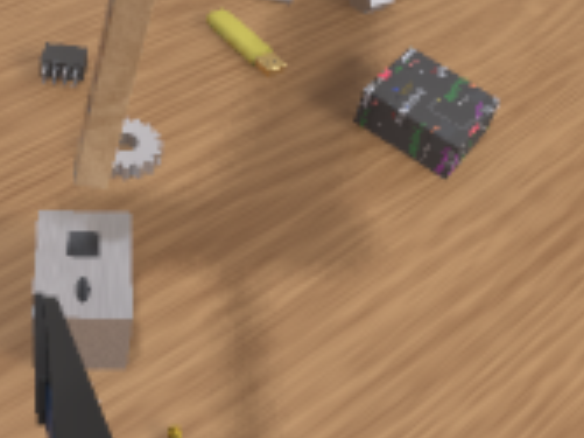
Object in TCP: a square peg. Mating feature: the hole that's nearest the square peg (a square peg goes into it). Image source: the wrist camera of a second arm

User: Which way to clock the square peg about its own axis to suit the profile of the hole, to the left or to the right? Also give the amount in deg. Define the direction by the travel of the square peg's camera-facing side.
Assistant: Hard to tell from this view: probably between 16° left and 18° right. I'd look again from closer, or from another side.
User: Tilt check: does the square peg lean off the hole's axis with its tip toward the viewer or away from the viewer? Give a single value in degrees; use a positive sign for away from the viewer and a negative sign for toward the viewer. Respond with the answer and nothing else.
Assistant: -2
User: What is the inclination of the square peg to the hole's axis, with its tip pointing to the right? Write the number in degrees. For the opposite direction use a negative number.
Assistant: -8
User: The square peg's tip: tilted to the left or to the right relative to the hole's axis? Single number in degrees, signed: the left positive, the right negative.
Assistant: 8
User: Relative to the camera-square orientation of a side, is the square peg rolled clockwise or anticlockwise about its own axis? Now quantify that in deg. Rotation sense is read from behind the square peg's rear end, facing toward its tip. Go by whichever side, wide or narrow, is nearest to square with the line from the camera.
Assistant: Can't tell exactly from this view: somewhere between 1° clockwise and 33° anticlockwise. A closer look or another angle would help.
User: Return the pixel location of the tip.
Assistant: (90, 174)
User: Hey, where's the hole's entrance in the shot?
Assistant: (83, 244)
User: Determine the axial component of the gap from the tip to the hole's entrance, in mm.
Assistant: 36
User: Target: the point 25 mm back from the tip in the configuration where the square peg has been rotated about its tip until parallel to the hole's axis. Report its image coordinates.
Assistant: (92, 119)
